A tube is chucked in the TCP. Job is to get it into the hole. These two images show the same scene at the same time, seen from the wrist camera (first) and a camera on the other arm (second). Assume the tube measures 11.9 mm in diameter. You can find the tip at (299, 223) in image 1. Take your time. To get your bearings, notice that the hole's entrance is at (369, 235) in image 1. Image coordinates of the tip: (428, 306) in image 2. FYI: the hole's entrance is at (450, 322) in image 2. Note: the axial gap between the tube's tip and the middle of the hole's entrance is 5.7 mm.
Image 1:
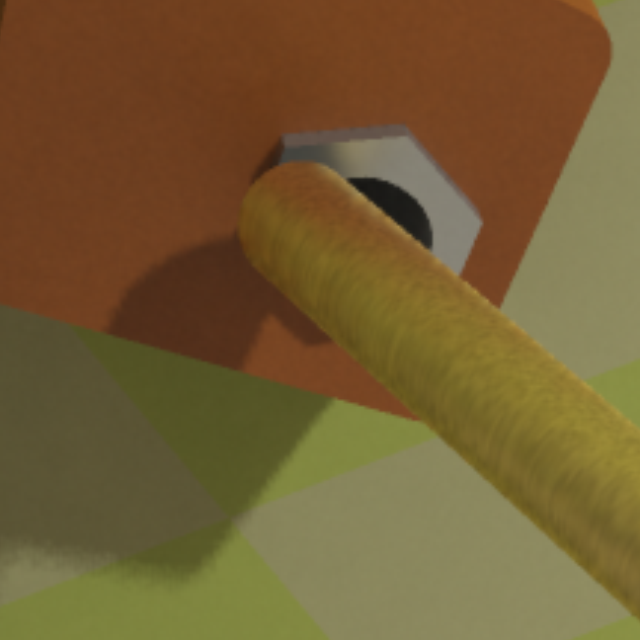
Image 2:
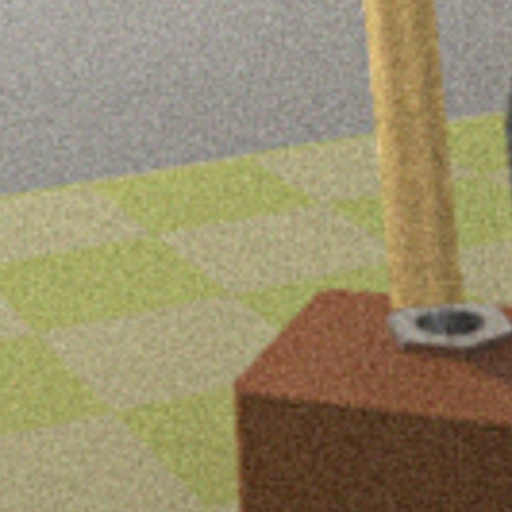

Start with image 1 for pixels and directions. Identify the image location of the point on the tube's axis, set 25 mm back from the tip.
(450, 356)

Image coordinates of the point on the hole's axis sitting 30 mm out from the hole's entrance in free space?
(417, 419)

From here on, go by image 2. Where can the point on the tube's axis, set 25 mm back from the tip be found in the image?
(414, 157)

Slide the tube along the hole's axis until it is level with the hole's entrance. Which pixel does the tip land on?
(428, 338)

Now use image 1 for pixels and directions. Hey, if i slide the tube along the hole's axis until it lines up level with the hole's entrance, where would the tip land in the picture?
(292, 191)

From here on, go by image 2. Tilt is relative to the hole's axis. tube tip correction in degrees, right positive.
-5

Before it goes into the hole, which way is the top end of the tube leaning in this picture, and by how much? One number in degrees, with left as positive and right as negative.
5°

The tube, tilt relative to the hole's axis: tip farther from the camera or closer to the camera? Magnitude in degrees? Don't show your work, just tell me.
23 degrees closer

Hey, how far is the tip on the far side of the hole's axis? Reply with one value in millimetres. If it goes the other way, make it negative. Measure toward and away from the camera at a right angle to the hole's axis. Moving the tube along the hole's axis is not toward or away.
-7.1

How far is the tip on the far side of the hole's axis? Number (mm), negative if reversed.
-7.1
